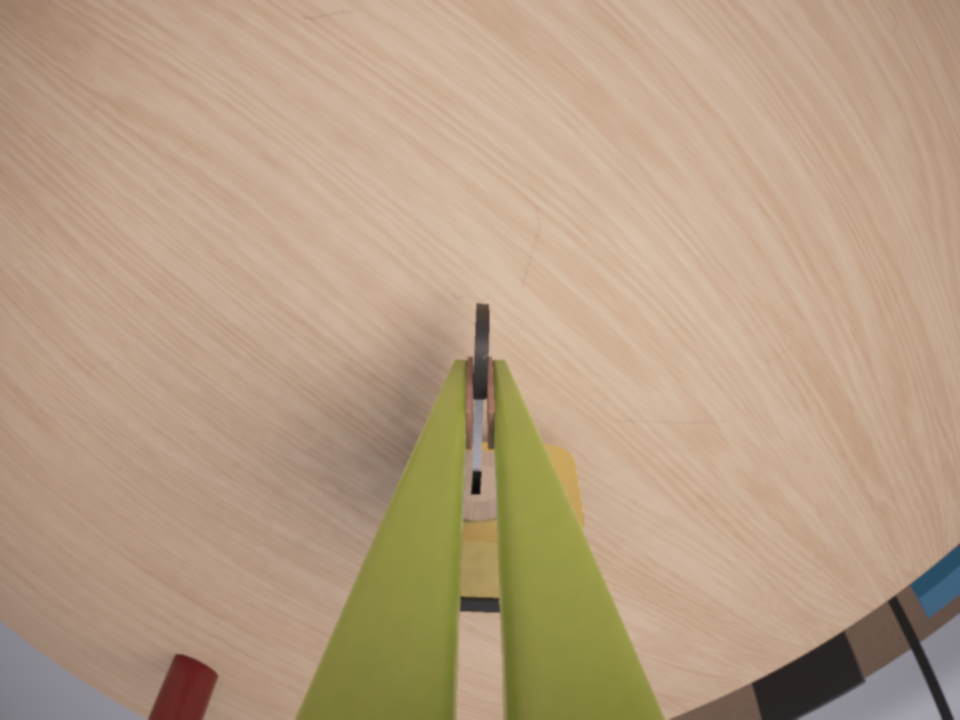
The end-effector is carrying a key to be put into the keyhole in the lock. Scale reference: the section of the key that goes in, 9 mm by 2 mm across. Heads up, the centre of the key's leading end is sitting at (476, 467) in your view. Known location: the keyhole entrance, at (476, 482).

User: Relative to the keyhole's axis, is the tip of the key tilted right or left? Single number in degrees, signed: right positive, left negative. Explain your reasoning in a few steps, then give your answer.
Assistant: Tip at (476, 467)
30 mm back along its center line: (480, 361)
If it were straight, that would be at (475, 367)
The difference has a component of 5.0 px right
At about 4.39 px/mm, that's 5.0 / 4.39 = 1.1 mm
Its tail end leans asin(1.1 / 30) = 2° that way, so its tip points left
So: -2

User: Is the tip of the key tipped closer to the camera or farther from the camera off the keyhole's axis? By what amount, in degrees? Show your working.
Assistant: Tip at (476, 467)
30 mm back along its center line: (480, 361)
If it were straight, that would be at (475, 367)
The difference has a component of 6.6 px farther from the camera
At about 2.19 px/mm, that's 6.6 / 2.19 = 3.0 mm
Its tail end leans asin(3.0 / 30) = 6° that way, so its tip points closer to the camera
So: 6° closer

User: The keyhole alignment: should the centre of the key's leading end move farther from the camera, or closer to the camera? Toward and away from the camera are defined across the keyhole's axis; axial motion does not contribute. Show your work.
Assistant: Tip at (476, 467), keyhole at (476, 482)
Gap along the axis ≈ 7.6 mm
Pushed straight in, it lands at (476, 488)
Its miss has a component of 5.6 px closer to the camera
Scale that way ≈ 2.54 px/mm
Offset = 5.6 / 2.54 = 2.2 mm
So: farther

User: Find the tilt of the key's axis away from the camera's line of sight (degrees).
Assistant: 54

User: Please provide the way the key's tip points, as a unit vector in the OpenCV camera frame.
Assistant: [-0.04, 0.92, 0.40]
